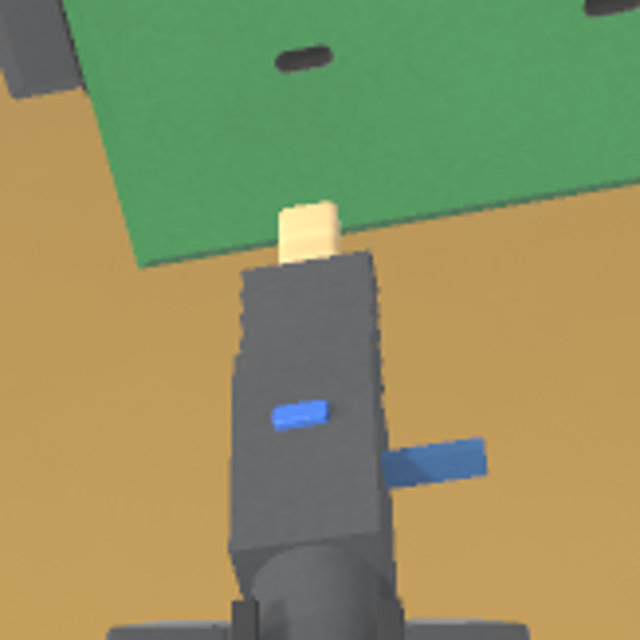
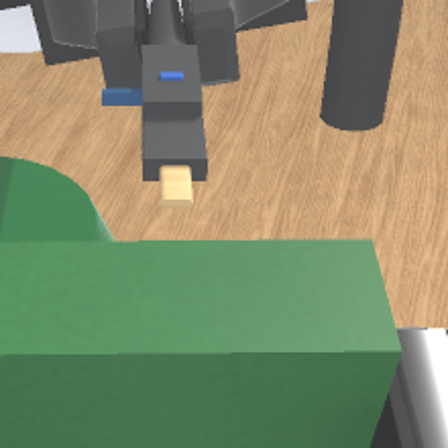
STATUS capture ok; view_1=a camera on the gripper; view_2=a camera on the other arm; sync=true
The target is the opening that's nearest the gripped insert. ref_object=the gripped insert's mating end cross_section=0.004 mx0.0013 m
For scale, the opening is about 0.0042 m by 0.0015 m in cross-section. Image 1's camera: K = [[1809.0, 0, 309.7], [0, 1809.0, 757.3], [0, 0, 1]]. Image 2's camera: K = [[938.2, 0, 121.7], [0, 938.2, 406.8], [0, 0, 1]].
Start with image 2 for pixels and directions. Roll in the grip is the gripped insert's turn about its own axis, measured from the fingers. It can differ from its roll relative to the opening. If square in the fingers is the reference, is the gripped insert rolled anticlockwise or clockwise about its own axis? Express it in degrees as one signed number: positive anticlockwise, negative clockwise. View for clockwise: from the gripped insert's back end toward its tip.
10
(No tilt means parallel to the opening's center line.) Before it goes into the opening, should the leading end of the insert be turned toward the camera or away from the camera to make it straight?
away
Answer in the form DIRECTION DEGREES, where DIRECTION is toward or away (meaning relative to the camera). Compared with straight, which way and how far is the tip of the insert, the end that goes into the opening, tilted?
toward 4
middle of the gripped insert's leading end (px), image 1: (308, 213)
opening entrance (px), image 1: (304, 59)
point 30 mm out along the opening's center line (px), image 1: (308, 276)
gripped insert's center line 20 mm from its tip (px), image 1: (312, 410)
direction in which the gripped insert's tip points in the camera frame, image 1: [-0.01, -0.77, 0.64]
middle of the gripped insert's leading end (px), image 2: (177, 203)
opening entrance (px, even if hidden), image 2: (187, 335)
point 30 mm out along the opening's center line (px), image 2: (174, 165)
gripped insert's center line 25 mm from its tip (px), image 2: (170, 101)
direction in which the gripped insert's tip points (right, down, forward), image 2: [0.00, 0.73, -0.69]
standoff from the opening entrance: 22.3 mm
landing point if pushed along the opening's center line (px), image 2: (186, 335)
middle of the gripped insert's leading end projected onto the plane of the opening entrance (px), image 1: (305, 59)
